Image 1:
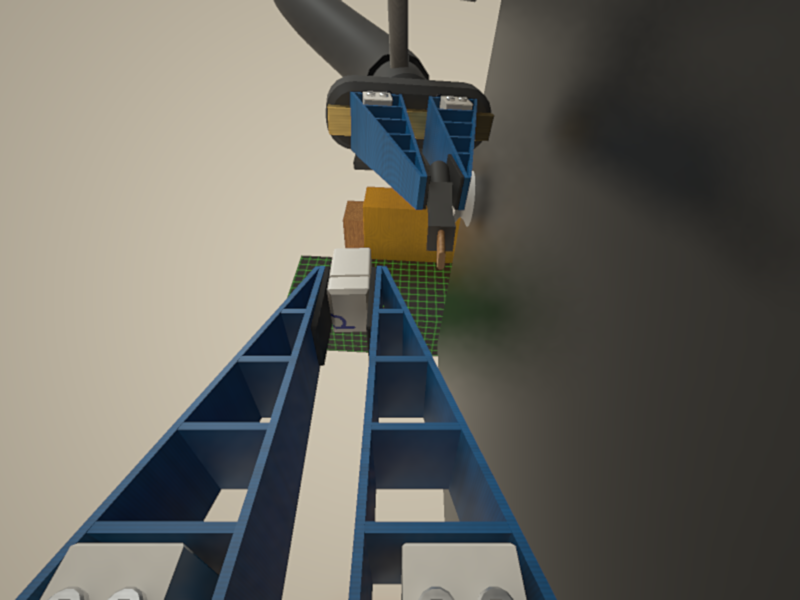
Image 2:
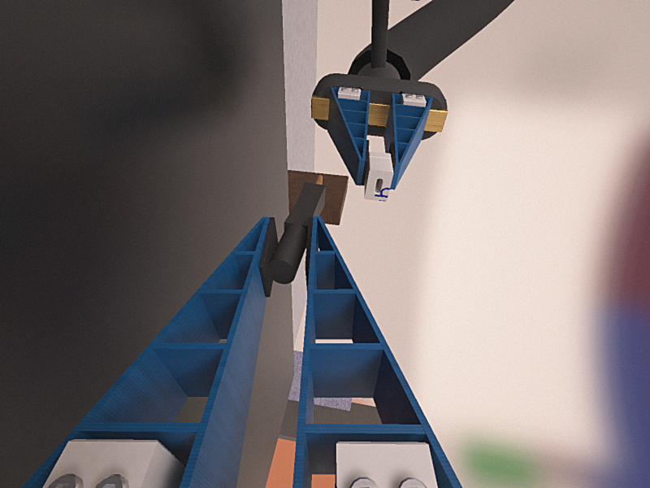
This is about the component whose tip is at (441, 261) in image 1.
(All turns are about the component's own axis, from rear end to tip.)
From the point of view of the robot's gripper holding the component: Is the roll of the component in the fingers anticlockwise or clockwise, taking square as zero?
clockwise
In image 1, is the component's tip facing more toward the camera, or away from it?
toward
